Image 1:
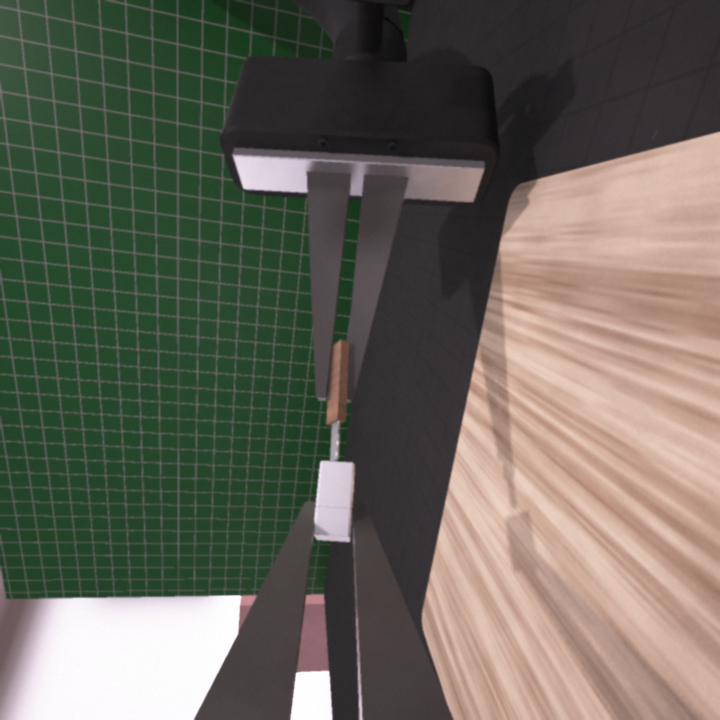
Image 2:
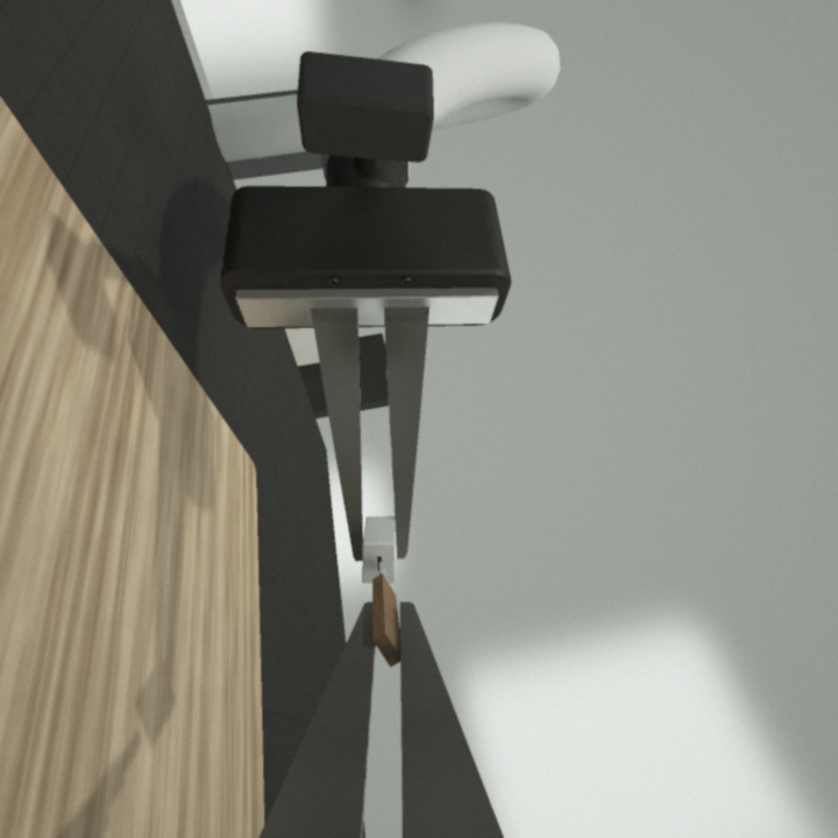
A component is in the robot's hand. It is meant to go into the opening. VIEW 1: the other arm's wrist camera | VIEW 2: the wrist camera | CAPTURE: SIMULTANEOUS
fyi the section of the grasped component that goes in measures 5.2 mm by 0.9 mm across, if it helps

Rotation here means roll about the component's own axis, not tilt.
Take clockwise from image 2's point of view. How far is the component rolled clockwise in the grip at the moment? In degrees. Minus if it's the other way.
-31
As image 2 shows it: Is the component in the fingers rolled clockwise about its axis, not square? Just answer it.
no
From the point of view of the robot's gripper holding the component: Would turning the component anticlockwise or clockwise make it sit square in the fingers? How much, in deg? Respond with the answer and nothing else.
clockwise, 31°
